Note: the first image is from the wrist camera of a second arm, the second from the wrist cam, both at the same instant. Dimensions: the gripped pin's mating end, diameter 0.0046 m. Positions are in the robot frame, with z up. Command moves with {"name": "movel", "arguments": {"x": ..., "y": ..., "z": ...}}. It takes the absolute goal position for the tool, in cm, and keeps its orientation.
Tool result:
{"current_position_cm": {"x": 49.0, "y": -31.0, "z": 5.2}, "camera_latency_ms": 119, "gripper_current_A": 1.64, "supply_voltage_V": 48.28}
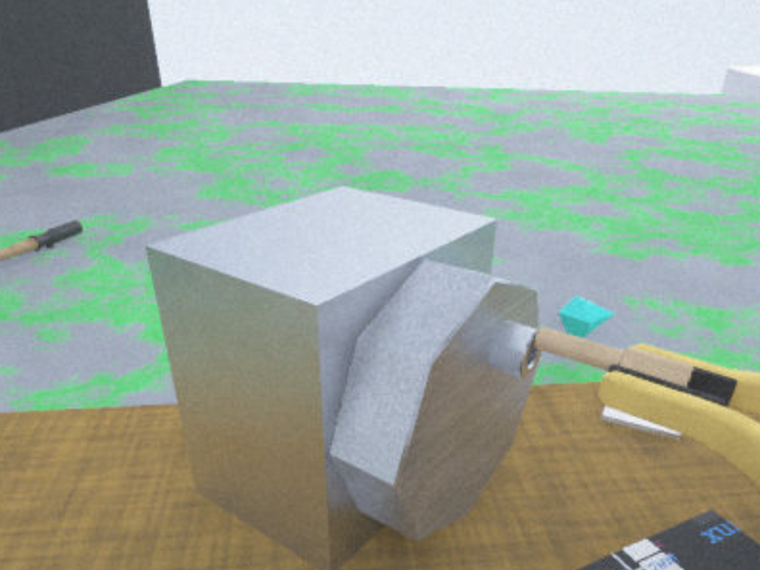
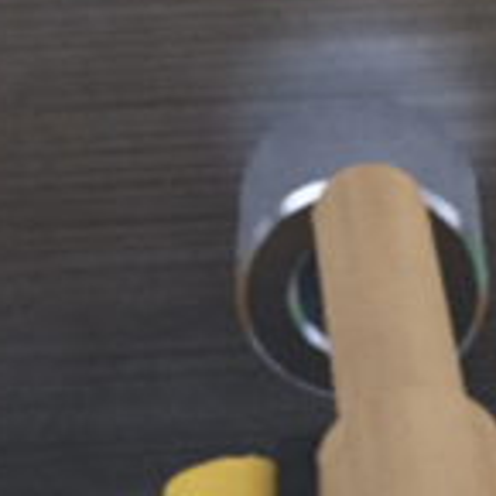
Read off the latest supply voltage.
48.28 V
